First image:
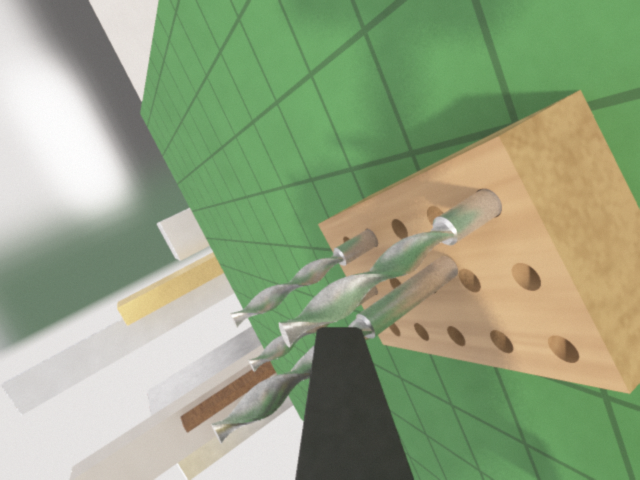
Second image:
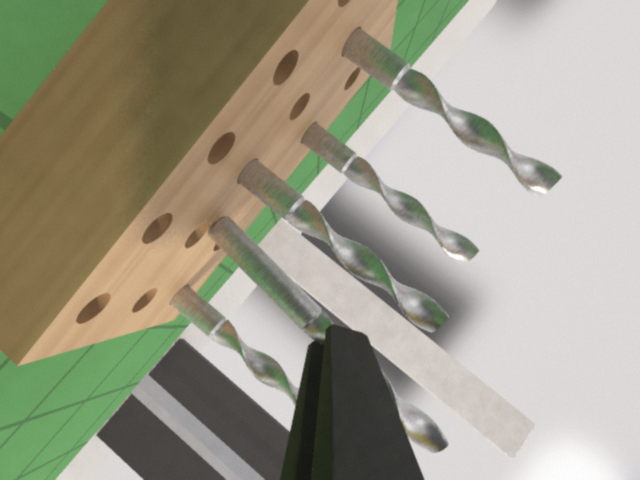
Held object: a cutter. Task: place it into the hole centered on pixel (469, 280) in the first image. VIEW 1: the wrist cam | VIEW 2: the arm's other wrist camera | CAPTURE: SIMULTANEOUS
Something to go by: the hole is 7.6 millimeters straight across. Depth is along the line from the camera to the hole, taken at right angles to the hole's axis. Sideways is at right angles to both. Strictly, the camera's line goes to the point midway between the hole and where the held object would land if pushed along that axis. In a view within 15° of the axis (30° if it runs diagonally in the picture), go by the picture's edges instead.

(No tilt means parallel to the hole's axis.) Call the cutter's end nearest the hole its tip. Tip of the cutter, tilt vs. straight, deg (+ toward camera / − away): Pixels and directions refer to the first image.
-6°
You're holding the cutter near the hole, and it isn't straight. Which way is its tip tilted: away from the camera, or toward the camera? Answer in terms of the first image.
away
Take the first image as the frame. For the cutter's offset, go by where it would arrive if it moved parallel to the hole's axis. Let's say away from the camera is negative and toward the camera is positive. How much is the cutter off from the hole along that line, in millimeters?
-2.6 mm
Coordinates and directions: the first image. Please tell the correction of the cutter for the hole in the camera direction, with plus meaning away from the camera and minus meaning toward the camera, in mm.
-2.6 mm
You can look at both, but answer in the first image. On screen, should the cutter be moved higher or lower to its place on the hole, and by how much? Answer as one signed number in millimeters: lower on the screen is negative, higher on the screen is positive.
-6.5 mm
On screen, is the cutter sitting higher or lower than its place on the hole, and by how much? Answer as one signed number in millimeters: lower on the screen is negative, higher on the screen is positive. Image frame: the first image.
+6.5 mm
